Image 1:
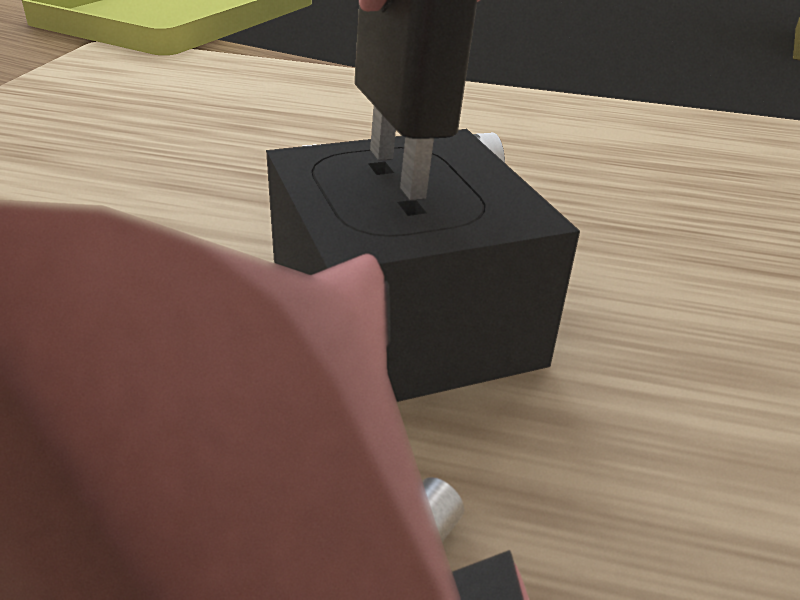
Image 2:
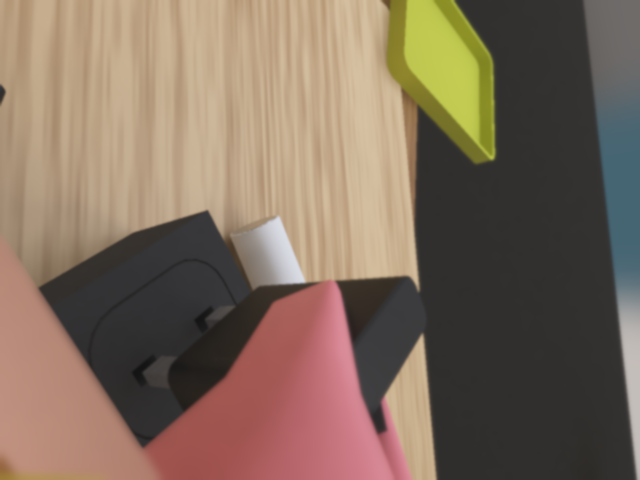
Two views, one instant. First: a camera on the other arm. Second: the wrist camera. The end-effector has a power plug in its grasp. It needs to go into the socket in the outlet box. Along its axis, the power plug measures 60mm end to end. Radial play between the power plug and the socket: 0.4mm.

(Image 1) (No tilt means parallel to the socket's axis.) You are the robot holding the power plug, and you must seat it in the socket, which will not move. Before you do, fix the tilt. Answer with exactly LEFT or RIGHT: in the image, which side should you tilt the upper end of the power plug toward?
LEFT
